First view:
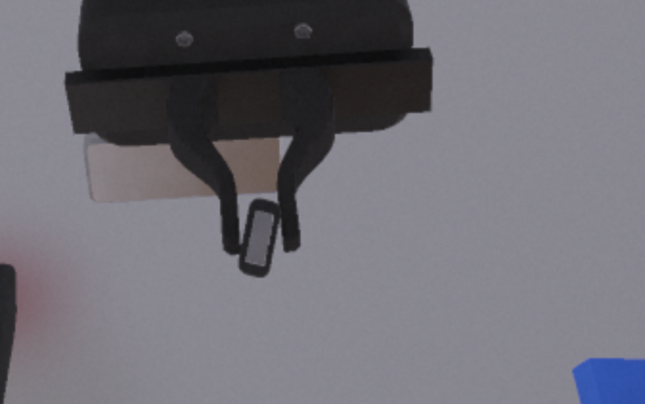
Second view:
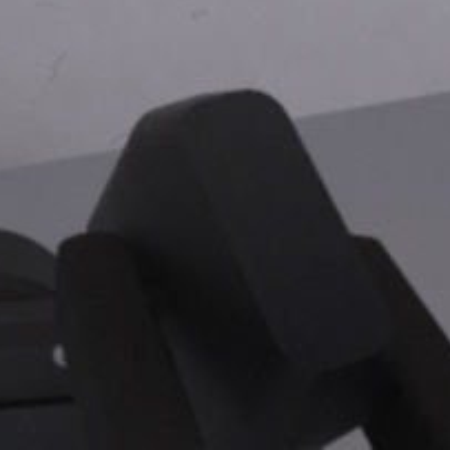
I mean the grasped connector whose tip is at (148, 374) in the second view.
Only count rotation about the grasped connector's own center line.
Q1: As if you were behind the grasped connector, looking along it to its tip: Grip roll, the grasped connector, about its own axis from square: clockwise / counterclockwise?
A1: counterclockwise
